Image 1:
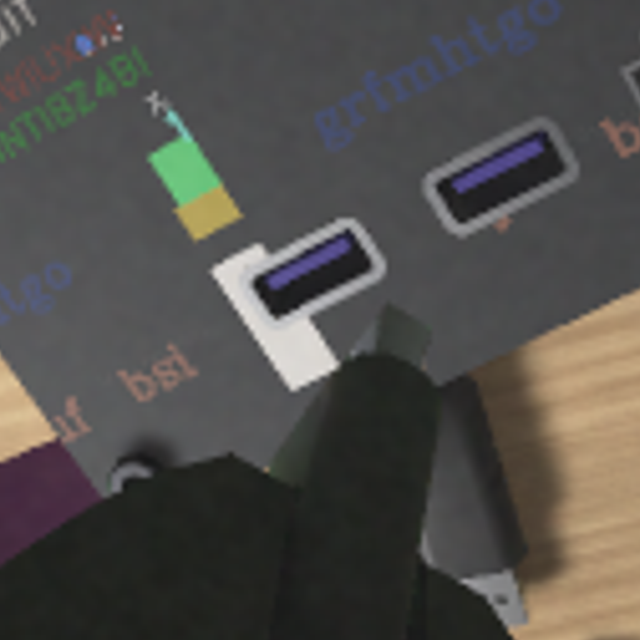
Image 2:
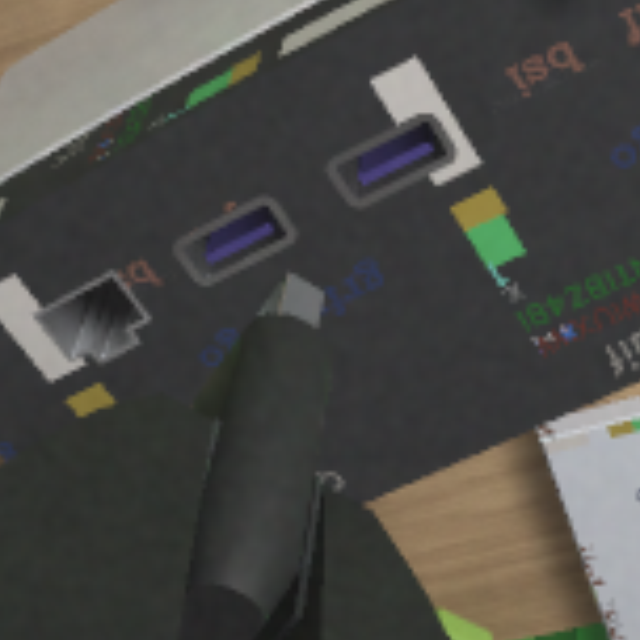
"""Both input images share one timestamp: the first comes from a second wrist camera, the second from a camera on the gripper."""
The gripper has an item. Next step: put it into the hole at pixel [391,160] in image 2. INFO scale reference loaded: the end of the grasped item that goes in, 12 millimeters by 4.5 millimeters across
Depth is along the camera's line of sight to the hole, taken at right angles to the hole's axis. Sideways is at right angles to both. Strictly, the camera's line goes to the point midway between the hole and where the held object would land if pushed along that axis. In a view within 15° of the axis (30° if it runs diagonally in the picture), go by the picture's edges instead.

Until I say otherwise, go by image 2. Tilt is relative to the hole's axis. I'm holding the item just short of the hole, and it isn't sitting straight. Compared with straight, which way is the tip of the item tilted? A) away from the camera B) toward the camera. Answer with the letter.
A
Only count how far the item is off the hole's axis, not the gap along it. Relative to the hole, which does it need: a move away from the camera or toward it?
toward
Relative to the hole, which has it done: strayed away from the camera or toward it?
away
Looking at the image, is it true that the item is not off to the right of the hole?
Yes
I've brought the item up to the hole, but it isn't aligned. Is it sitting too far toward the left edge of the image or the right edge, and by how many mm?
The left edge, 10.5 mm
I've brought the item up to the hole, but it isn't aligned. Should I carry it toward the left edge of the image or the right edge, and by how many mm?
The right edge, 10.5 mm
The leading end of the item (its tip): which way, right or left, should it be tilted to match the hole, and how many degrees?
Left, 2°
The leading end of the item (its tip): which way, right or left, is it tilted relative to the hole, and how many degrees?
Right, 2°
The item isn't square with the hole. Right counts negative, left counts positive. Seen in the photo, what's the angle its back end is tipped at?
2°
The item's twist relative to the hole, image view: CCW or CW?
CCW
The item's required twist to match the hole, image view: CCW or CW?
CW
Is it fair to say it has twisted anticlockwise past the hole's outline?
Yes
